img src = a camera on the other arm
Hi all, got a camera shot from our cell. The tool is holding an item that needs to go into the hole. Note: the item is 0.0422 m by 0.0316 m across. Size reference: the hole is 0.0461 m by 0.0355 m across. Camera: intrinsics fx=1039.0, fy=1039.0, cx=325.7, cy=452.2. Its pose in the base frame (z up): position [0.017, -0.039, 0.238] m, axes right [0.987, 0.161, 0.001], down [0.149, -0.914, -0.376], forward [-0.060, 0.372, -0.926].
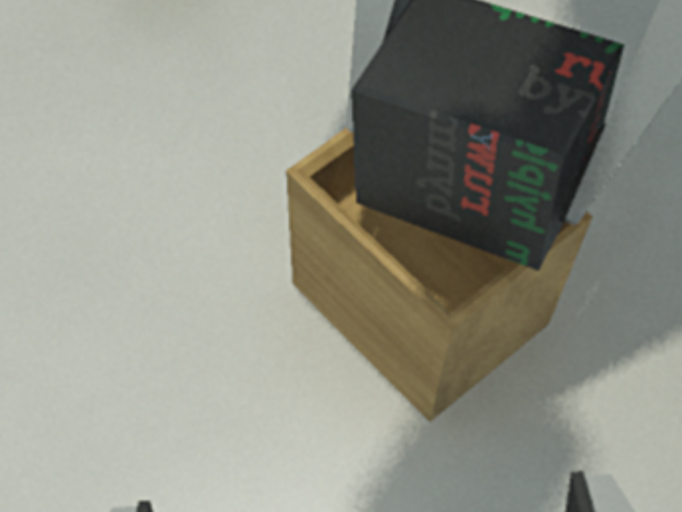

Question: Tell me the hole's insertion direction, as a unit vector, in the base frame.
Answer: [0.00, 0.00, -1.00]

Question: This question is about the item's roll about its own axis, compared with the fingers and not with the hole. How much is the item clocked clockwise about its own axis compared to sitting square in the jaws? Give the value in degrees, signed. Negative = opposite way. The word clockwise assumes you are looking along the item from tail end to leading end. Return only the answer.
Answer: 0.1

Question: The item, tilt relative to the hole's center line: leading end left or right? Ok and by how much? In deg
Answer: Right, 3.9°

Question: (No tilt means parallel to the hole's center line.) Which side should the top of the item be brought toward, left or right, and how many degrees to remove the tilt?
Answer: Right, 3.9°

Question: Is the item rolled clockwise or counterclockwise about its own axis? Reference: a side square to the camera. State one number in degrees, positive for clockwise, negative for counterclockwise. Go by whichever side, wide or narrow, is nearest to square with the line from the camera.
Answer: 18.9

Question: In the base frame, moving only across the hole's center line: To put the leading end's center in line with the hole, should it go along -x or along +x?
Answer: -x

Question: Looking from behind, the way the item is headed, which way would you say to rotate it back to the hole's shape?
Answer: Clockwise.

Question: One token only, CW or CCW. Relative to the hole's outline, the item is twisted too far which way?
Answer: CCW

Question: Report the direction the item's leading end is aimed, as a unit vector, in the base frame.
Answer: [0.07, -0.06, -1.00]

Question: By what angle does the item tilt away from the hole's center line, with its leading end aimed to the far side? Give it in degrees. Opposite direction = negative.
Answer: -3.3

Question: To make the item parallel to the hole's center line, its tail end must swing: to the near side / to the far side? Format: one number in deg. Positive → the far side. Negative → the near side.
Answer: -3.3

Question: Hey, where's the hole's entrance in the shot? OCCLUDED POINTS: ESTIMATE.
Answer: [437, 193]

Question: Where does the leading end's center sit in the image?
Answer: [475, 185]

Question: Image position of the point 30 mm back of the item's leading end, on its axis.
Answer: [486, 81]

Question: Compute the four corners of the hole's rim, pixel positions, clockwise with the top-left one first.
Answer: [308, 171], [425, 88], [569, 214], [451, 308]

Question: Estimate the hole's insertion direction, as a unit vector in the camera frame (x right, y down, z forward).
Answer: [0.00, 0.38, 0.93]

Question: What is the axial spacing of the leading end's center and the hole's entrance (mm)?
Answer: 3 mm

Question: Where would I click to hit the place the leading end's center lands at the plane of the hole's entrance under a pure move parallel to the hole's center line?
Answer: [473, 193]

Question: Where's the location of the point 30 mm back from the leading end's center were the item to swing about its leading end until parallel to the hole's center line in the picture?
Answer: [496, 89]
